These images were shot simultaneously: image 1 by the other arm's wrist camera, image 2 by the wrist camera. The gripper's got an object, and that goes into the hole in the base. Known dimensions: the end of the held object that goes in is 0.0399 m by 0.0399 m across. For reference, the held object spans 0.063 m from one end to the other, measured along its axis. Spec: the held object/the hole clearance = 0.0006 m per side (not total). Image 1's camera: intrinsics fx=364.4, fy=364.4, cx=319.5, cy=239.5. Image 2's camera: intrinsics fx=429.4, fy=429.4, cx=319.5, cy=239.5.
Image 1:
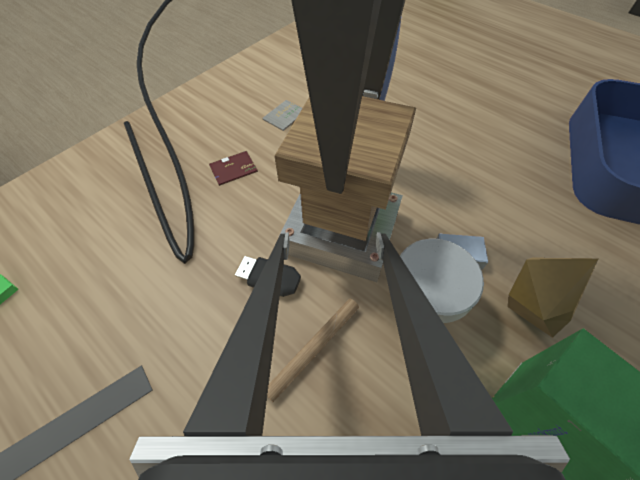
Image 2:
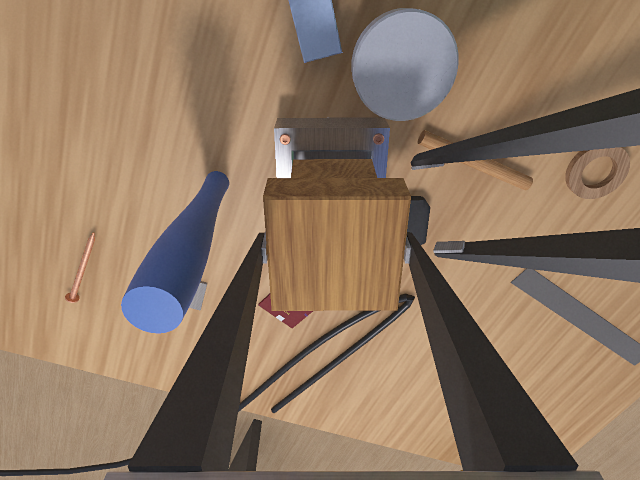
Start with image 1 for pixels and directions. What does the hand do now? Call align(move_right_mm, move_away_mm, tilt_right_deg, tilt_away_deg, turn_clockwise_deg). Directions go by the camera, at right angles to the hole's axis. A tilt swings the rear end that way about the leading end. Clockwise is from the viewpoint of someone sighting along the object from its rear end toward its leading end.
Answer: align(0.0, -0.3, 0, 0, 0)
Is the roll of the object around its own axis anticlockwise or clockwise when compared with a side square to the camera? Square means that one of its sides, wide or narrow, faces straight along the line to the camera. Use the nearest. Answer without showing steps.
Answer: Clockwise
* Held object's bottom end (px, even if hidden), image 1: [343, 208]
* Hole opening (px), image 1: [342, 215]
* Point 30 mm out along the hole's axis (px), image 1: [345, 185]
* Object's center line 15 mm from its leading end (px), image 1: [344, 192]
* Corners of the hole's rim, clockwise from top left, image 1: [323, 185], [381, 200], [364, 250], [302, 231]
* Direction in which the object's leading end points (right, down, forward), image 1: [0.01, 0.55, 0.84]
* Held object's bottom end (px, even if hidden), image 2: [332, 194]
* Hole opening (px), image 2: [332, 188]
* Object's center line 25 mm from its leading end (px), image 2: [333, 216]
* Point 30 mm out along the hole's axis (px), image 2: [333, 213]
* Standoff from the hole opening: 8 mm
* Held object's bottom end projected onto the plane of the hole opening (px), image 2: [331, 188]
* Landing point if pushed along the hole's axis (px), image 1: [342, 215]
